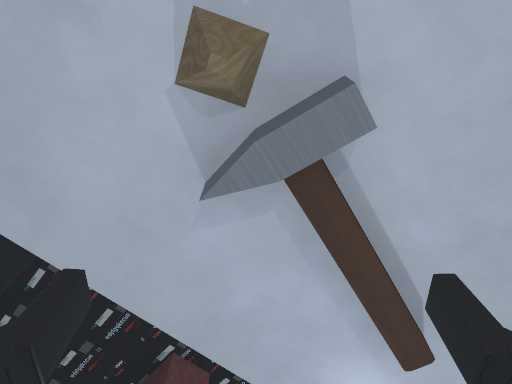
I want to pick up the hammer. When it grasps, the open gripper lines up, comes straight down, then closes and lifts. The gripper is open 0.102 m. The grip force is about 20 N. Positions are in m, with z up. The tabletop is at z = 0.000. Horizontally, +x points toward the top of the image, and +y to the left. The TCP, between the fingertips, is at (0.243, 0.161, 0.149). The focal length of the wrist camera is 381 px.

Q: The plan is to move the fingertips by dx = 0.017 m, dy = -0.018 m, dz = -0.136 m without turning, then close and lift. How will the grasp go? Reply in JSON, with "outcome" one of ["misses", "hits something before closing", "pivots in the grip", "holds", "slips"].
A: {"outcome": "pivots in the grip"}

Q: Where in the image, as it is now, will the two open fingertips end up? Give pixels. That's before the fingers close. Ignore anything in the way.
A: (204, 120) and (372, 122)

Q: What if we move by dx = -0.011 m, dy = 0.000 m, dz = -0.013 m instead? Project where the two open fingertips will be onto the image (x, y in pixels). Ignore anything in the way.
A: (110, 289) and (407, 292)

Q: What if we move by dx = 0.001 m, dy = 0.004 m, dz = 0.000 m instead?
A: (76, 284) and (416, 288)
